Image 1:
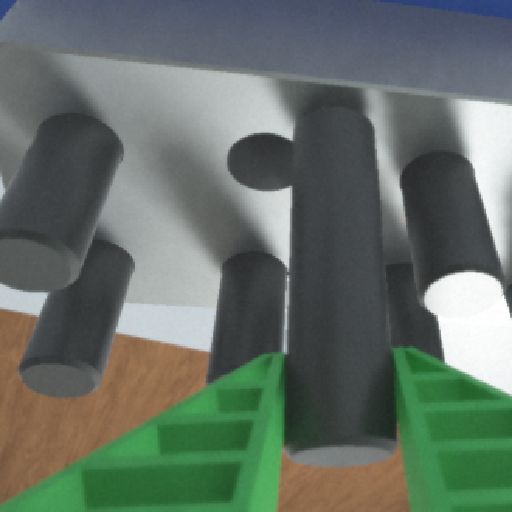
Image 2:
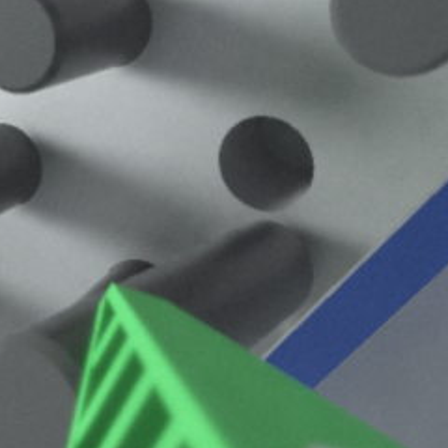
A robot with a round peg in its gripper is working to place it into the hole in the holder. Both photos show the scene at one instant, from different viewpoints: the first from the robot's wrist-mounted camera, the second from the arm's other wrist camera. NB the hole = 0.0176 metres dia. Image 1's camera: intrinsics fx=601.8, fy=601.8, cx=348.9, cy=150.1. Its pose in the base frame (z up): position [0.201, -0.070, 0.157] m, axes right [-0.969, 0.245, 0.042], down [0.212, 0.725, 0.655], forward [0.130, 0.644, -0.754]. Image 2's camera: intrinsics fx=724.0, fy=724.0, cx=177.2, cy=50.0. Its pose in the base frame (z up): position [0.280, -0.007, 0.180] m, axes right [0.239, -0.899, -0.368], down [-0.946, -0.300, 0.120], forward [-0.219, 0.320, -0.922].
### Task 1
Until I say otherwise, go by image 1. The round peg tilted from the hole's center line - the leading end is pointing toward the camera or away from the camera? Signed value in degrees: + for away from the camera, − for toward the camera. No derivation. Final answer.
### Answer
-12
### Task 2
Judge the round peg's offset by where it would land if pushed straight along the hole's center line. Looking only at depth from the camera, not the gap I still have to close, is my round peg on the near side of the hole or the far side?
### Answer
It's on the near side.
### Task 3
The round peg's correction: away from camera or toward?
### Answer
Away from the camera.
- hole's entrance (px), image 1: [266, 163]
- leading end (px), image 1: [334, 130]
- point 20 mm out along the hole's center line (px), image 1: [260, 231]
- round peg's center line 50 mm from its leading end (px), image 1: [339, 374]
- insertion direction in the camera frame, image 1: [-0.04, -0.66, 0.75]
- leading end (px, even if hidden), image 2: [270, 266]
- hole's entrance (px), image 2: [265, 164]
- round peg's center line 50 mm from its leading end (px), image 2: [98, 374]
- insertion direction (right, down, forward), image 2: [0.37, -0.12, 0.92]
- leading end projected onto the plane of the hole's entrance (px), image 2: [272, 262]
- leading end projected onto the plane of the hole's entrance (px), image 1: [333, 125]
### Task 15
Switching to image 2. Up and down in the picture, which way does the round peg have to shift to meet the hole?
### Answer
Up
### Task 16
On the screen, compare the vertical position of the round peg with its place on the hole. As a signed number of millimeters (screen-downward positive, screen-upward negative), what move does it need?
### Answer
-18.2 mm
